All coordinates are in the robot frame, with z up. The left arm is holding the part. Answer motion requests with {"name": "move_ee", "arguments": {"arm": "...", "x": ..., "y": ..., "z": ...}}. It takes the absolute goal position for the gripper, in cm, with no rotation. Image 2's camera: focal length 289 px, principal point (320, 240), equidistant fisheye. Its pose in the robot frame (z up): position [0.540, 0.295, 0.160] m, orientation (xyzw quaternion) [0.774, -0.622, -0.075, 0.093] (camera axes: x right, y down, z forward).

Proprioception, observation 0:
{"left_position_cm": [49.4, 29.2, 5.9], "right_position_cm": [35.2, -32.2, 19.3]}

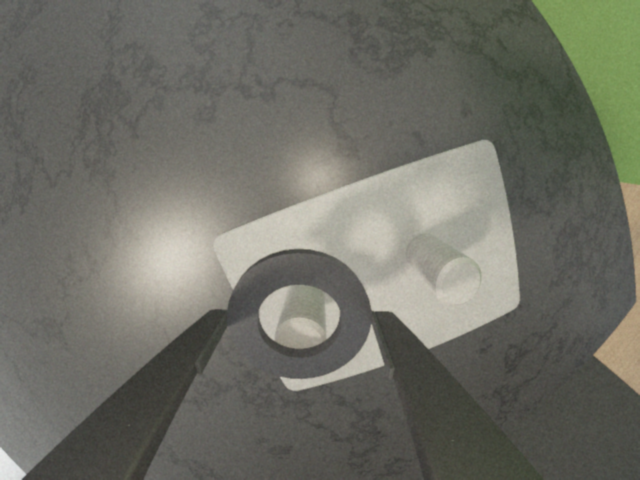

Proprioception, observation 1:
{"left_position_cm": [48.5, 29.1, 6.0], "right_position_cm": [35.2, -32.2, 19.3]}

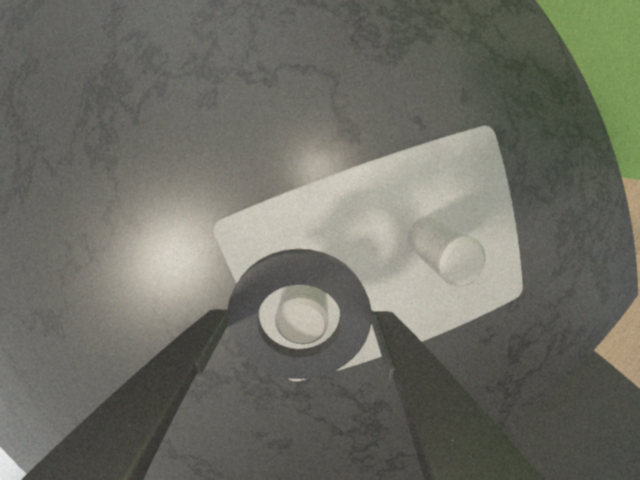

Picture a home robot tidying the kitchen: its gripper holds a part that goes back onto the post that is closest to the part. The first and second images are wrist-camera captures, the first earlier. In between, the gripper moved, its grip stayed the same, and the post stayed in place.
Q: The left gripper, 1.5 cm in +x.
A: {"name": "move_ee", "arguments": {"arm": "left", "x": 50.0, "y": 29.1, "z": 6.0}}
